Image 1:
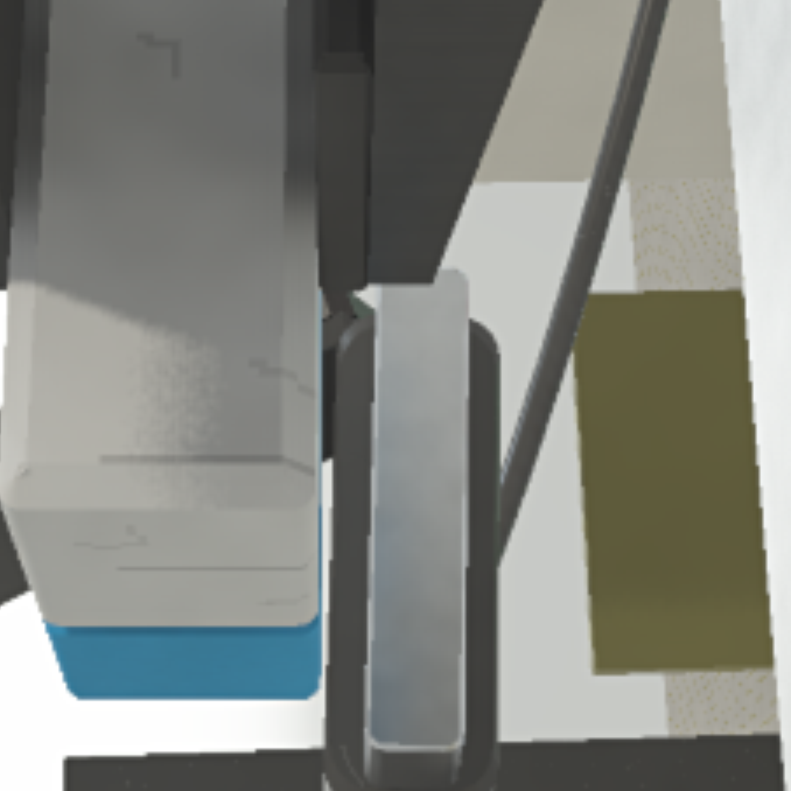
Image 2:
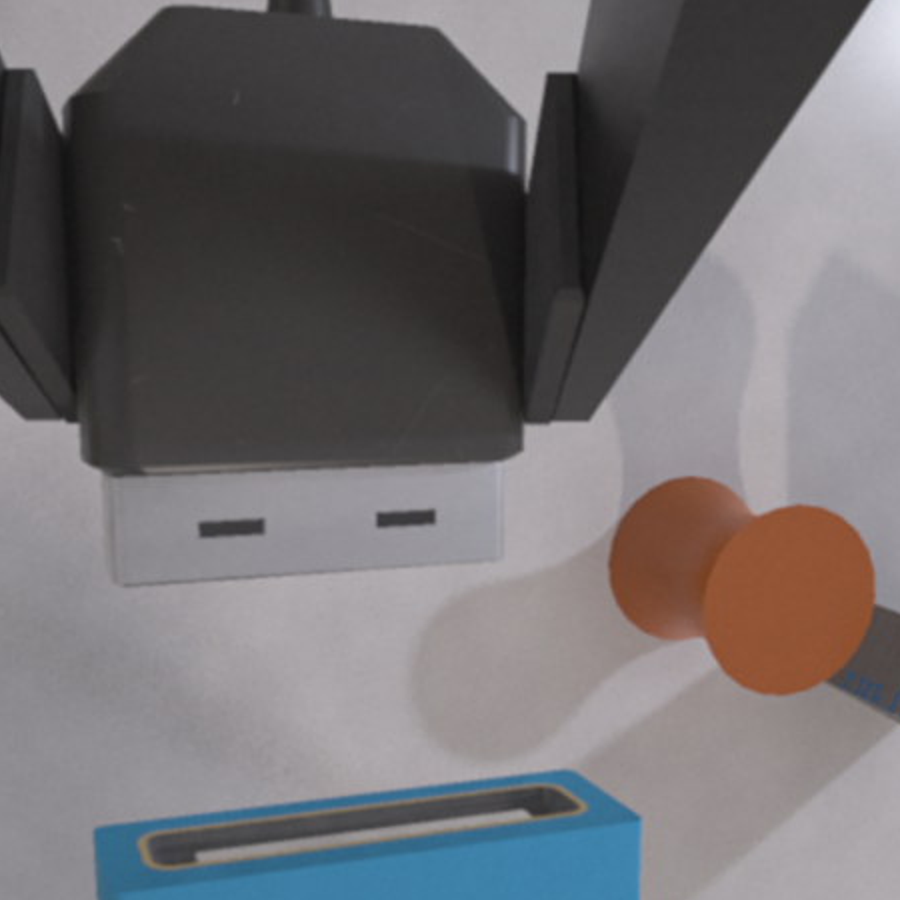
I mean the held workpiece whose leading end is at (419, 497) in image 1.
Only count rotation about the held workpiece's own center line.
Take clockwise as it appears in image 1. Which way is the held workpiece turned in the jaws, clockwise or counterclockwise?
clockwise
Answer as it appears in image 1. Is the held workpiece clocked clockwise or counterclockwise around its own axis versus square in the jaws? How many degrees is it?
clockwise, 20 degrees
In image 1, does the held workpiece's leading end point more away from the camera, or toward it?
toward
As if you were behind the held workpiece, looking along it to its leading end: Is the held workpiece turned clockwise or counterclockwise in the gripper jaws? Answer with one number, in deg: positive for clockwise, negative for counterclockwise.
-20
